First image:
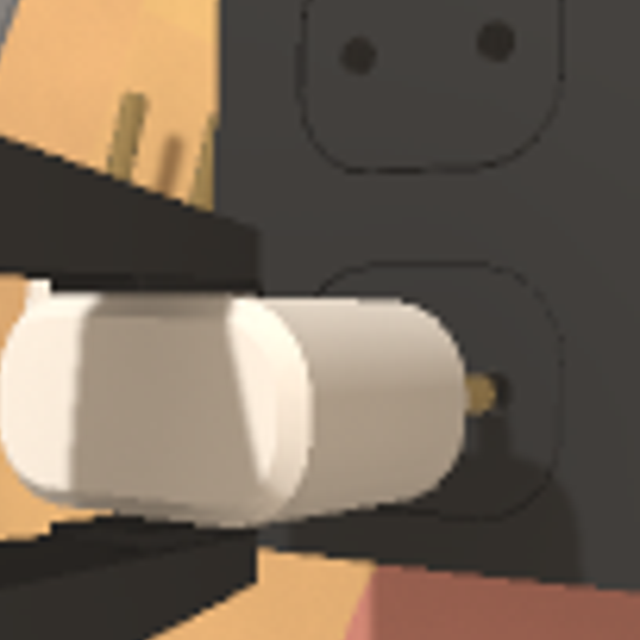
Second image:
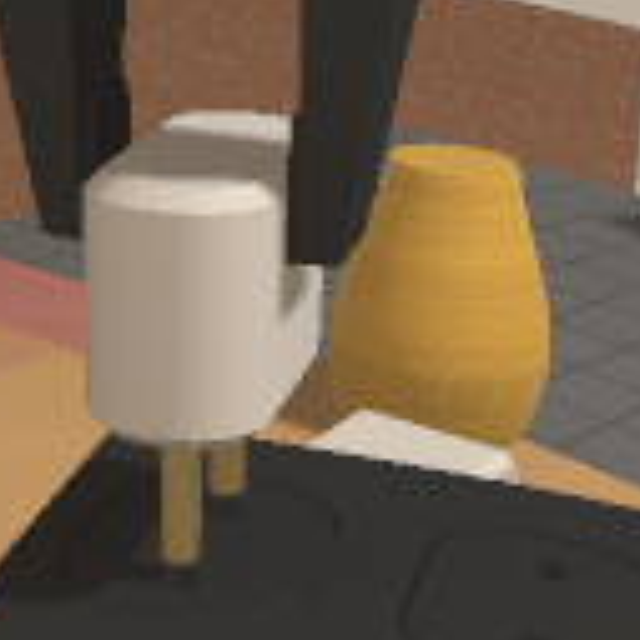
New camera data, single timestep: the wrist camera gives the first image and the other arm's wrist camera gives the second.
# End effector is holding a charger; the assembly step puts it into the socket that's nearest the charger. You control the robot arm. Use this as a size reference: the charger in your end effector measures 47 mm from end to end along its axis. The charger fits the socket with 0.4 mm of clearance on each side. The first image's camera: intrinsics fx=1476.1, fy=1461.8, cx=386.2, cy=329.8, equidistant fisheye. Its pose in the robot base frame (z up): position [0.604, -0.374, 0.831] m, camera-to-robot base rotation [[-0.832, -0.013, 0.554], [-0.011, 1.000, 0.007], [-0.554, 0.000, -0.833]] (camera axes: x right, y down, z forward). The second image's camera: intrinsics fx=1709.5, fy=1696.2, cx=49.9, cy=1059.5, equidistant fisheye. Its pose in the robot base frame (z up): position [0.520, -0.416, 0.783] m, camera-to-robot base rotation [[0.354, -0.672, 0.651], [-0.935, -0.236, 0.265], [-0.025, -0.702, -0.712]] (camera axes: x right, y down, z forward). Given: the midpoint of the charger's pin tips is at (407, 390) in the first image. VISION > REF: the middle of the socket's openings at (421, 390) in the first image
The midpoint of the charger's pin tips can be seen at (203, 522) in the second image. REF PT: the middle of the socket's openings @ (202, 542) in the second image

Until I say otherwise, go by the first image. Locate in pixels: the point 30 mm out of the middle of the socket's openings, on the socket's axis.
(259, 400)

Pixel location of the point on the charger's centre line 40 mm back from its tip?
(173, 405)

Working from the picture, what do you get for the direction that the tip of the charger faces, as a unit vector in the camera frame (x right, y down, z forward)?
[0.55, 0.00, 0.83]

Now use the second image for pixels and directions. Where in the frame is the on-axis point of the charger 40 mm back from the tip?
(211, 203)

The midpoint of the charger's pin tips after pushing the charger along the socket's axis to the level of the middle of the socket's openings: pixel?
(203, 541)

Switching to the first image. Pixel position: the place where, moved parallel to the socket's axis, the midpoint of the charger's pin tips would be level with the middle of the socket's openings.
(419, 390)

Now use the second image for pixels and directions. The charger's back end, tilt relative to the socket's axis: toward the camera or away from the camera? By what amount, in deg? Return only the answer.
Toward, 0.1°

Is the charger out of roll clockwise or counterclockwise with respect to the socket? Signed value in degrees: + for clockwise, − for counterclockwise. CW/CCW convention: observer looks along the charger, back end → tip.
0.0

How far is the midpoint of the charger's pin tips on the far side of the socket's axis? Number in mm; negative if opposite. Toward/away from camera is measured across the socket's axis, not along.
0

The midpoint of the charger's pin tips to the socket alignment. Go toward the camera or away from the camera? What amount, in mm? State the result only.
0 mm
